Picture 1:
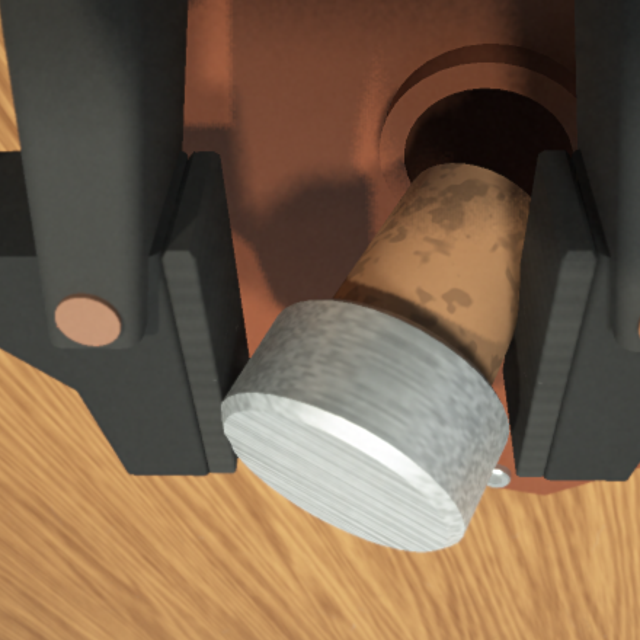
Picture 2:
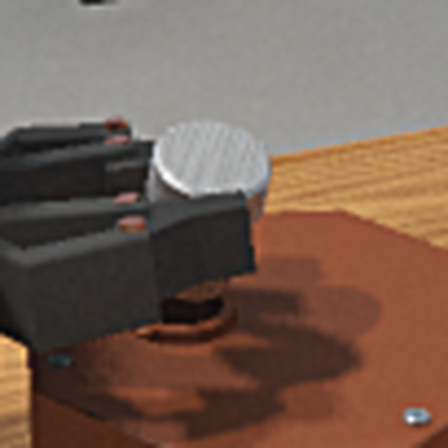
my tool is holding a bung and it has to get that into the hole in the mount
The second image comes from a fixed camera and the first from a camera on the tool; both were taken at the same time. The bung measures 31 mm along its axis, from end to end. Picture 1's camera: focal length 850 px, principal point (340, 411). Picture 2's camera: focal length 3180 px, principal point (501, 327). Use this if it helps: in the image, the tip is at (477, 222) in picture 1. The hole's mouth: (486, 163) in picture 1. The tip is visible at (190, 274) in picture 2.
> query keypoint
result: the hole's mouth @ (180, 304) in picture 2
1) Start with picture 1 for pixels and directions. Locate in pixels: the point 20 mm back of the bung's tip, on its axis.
(389, 383)

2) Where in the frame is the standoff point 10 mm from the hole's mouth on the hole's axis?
(473, 230)

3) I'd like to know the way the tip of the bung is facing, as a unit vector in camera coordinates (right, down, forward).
[0.45, -0.80, 0.39]

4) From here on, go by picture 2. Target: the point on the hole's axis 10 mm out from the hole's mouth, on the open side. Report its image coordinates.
(180, 260)

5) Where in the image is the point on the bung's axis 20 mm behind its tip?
(205, 199)

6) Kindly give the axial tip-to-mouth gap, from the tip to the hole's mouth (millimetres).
6.8

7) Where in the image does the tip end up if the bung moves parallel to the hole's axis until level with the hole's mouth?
(190, 303)

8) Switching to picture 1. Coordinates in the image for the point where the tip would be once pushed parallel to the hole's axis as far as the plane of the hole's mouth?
(485, 178)

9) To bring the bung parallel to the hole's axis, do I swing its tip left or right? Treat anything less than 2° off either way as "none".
left

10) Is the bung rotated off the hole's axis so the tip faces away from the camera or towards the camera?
towards

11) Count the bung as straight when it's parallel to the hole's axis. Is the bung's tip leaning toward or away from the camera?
It's leaning toward the camera.

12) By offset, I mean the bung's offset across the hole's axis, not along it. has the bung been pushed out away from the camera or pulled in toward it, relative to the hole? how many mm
pushed out away from the camera, 1.9 mm

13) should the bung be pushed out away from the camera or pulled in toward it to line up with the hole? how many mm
pulled in toward the camera, 1.9 mm

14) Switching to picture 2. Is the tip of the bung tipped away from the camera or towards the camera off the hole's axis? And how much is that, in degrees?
14° away

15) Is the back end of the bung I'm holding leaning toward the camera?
Yes.
